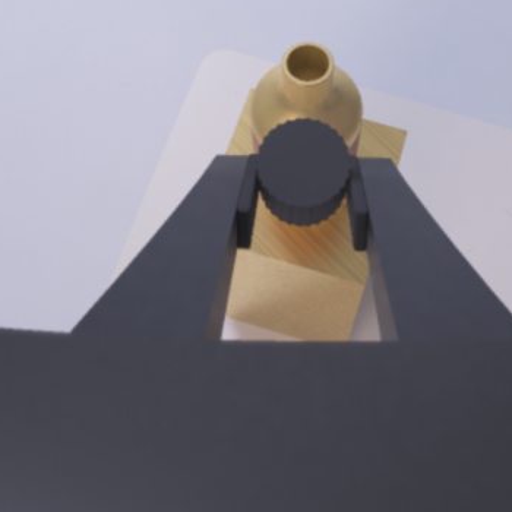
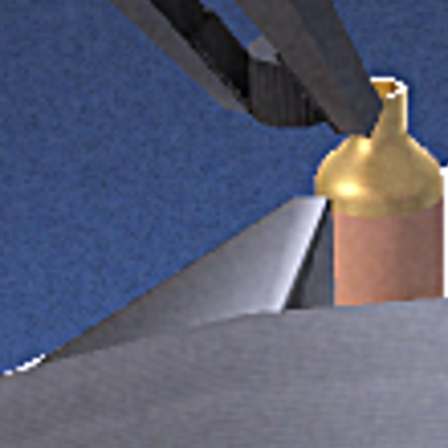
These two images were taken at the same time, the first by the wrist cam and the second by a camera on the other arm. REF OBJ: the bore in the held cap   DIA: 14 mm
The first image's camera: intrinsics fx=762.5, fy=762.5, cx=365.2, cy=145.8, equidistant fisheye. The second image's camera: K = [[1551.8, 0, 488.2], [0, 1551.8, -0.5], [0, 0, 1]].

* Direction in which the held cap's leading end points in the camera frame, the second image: [0.02, 0.94, 0.34]
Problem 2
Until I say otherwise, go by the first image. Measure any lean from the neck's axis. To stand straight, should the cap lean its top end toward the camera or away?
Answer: away
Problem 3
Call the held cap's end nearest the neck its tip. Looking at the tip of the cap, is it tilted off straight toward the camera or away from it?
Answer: Away
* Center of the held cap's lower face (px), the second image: [295, 110]
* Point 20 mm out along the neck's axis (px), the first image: [309, 11]
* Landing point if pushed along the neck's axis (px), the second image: [296, 132]
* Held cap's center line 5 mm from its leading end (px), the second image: [294, 87]
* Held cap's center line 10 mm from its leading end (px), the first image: [303, 168]
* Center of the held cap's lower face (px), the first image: [302, 184]
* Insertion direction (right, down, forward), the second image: [-0.01, 0.96, 0.27]
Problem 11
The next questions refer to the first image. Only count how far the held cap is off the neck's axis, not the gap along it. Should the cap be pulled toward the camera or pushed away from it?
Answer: pushed
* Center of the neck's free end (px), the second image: [379, 87]
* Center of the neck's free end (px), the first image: [307, 62]
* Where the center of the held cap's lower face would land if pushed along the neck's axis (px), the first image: [302, 193]
